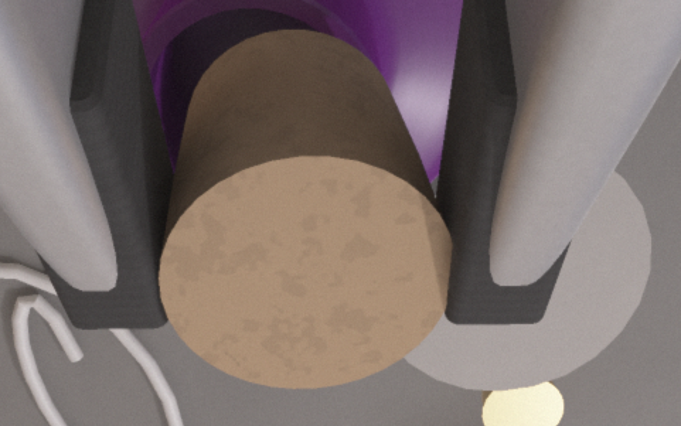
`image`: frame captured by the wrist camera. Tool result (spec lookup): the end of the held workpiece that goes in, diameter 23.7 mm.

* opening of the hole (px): [255, 128]
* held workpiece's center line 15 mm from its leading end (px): [302, 219]
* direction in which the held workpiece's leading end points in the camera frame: [-0.09, -0.75, 0.66]
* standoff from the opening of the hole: 4.8 mm
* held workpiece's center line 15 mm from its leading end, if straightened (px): [287, 191]
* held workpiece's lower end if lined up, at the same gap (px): [252, 144]

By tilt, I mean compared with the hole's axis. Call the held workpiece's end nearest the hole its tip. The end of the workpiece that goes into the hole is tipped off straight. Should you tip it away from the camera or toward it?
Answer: away

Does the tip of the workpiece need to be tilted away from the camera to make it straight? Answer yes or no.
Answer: yes

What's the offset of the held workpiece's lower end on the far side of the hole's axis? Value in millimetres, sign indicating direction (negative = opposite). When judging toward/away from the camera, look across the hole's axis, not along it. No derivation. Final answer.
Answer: -2.0
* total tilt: 12°
